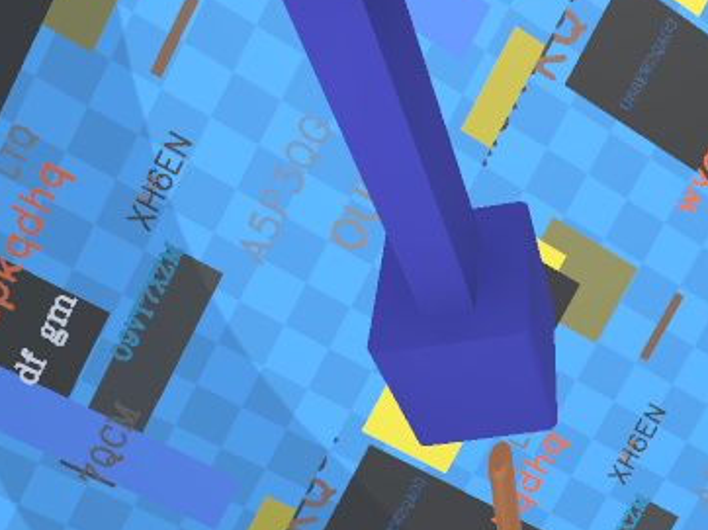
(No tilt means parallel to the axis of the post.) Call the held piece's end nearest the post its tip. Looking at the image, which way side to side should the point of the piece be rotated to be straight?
Left

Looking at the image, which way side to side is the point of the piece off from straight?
Right

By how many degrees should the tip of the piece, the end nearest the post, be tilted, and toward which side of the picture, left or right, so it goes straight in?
9° to the left

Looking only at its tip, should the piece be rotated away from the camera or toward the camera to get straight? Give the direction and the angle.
Toward the camera, 14°

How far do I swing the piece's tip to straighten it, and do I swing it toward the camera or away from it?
14°, toward the camera

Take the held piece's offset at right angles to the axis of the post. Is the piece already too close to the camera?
No

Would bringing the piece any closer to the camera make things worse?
No

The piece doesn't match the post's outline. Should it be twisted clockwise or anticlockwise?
clockwise

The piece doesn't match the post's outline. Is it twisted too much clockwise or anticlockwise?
anticlockwise
